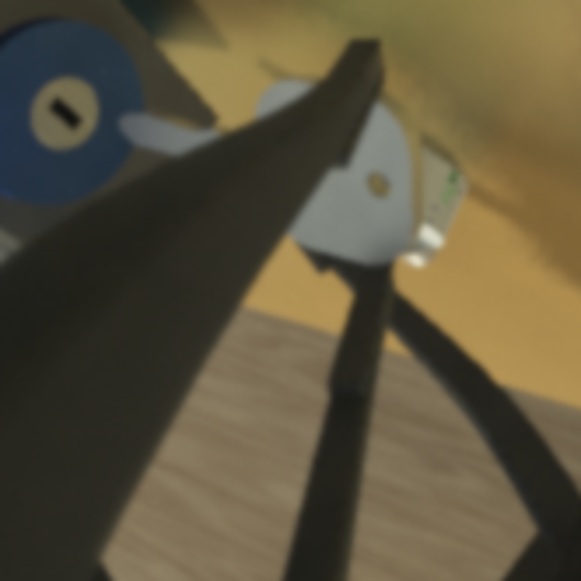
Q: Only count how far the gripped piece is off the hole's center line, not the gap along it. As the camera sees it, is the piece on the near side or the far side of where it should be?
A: the far side
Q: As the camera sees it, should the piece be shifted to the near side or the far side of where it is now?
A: the near side
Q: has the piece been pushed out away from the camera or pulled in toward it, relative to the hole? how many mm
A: pushed out away from the camera, 3.6 mm
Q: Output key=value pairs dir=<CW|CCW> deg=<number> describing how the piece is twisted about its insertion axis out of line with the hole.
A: dir=CW deg=34
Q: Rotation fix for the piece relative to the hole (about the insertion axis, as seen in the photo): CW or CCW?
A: CCW
